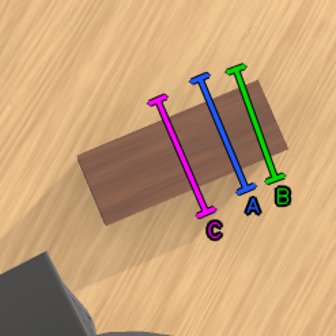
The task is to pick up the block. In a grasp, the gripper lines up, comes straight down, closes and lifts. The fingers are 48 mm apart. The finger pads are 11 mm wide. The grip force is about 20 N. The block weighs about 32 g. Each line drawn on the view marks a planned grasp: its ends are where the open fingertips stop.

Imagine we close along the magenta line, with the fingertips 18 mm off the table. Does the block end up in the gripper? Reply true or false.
true
